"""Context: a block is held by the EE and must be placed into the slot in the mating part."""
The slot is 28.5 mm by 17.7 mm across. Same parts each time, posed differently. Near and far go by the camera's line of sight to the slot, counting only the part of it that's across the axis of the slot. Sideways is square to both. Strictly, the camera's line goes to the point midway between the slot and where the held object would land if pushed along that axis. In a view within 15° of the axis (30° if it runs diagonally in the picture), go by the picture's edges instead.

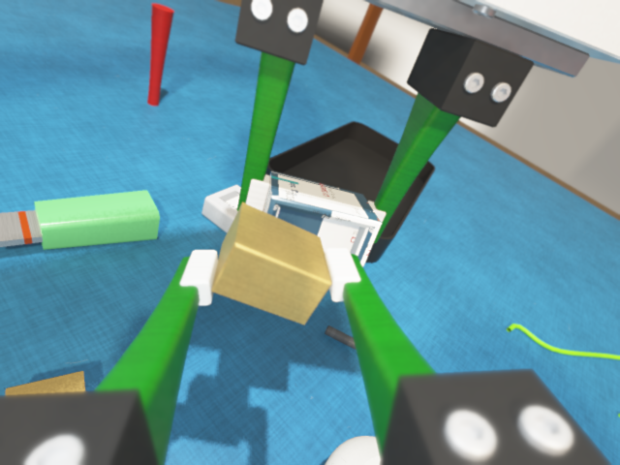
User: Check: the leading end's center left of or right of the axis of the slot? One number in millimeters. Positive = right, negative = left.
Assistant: -13.4

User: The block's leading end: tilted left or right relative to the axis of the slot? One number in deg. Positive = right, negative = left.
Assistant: 0.0

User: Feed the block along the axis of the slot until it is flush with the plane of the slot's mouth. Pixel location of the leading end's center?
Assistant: [271, 232]

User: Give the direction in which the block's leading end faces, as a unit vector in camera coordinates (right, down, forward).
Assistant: [-0.09, -0.46, 0.88]

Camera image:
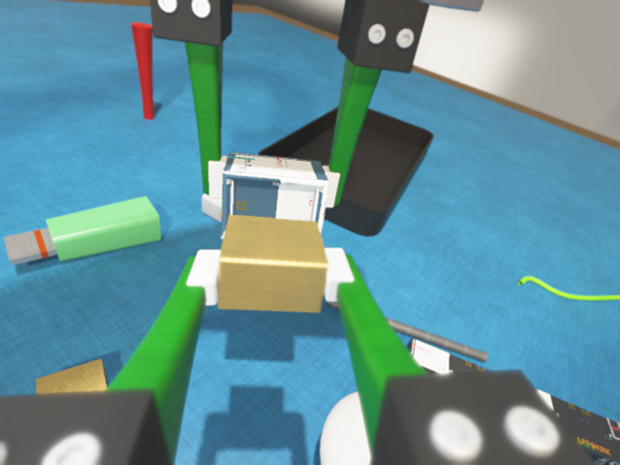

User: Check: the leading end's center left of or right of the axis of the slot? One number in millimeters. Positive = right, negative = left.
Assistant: -0.8

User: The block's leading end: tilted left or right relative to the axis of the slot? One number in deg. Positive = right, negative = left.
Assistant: 0.0

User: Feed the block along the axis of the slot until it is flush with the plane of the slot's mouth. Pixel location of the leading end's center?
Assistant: [271, 212]

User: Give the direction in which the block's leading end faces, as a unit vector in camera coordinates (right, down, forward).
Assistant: [-0.09, -0.46, 0.88]

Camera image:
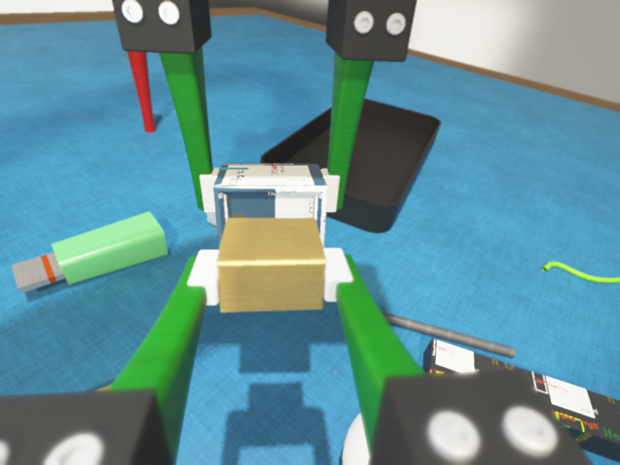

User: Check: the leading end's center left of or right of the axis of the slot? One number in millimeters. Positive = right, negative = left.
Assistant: 0.0

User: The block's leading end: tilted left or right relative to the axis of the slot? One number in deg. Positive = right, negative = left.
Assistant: 0.0

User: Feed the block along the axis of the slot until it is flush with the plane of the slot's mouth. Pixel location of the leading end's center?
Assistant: [271, 222]

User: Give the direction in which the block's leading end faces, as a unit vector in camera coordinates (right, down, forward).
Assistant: [-0.09, -0.46, 0.88]

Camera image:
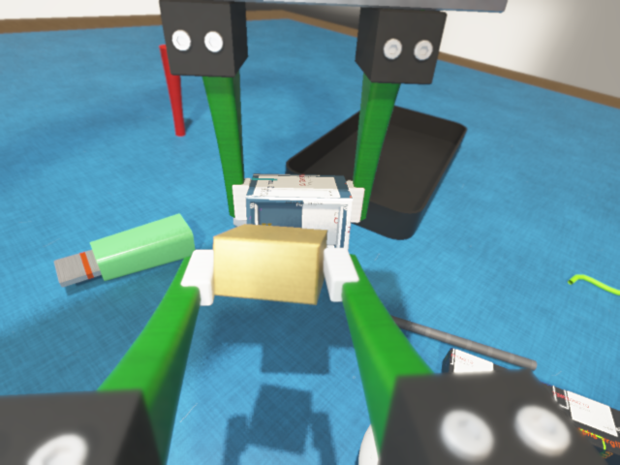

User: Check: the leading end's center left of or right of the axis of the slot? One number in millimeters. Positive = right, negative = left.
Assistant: -4.3

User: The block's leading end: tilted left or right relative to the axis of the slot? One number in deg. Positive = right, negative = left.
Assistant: 9.8

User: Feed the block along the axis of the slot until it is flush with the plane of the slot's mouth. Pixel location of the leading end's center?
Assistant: [286, 226]

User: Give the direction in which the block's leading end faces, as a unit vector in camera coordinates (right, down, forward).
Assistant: [0.13, -0.17, 0.98]

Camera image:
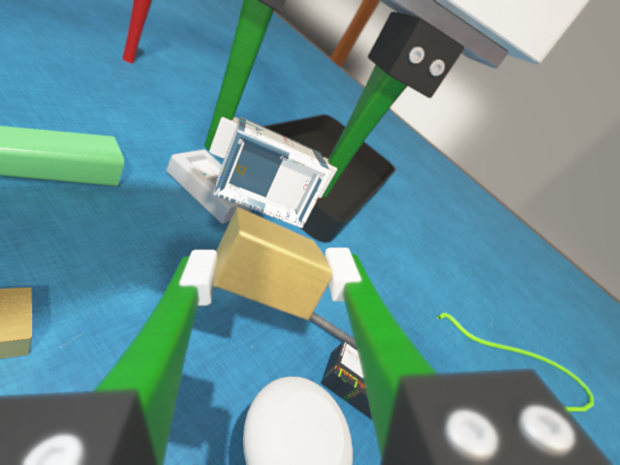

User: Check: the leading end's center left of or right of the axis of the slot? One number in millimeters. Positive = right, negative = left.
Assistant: -4.1

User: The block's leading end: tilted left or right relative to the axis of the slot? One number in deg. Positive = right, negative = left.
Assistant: -4.9

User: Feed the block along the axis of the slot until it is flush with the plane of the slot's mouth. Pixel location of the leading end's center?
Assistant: [263, 206]

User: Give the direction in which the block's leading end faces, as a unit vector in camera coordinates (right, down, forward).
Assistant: [-0.21, -0.31, 0.93]

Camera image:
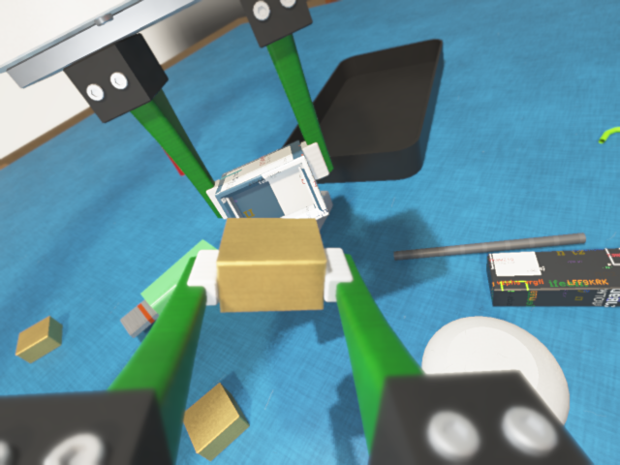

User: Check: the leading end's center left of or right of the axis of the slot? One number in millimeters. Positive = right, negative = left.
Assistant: -0.6

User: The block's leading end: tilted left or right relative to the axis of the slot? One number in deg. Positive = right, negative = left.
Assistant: 0.2

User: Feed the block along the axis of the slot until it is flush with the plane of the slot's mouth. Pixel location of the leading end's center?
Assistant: [271, 201]

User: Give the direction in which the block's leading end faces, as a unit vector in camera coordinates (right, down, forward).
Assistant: [-0.09, -0.47, 0.88]

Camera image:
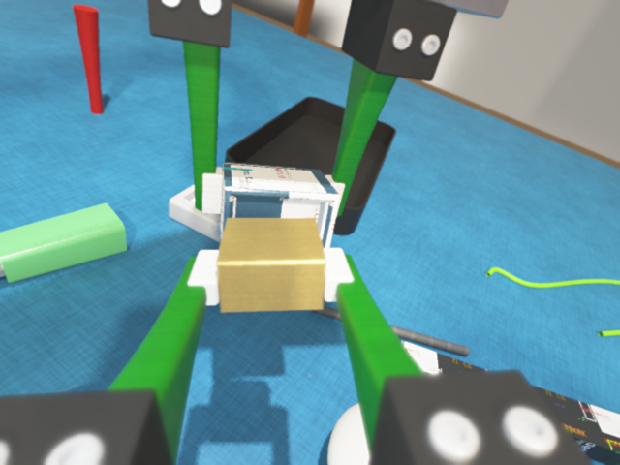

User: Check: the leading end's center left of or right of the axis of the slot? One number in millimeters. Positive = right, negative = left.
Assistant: -3.5

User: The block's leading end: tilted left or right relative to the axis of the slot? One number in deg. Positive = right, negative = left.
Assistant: 7.0

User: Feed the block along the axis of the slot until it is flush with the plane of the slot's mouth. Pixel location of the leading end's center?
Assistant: [268, 228]

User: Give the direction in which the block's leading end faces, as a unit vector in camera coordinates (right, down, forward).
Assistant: [-0.09, -0.46, 0.88]

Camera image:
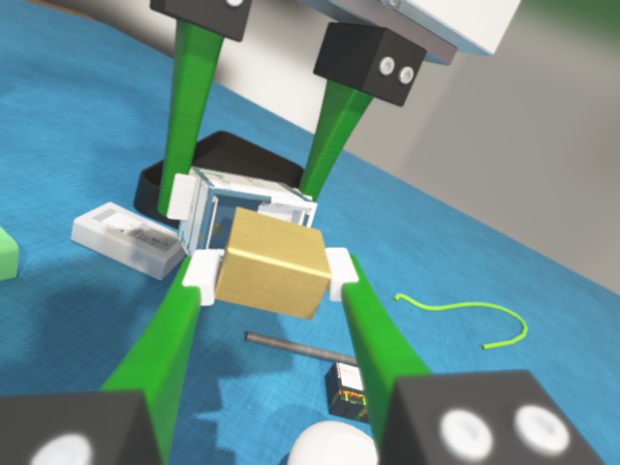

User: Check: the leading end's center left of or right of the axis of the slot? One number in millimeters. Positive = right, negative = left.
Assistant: 1.9

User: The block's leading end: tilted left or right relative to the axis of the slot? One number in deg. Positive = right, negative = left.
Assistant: 19.3

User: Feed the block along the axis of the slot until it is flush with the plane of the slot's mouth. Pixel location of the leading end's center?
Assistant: [265, 232]

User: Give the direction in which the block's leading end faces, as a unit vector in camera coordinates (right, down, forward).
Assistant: [-0.09, -0.46, 0.88]
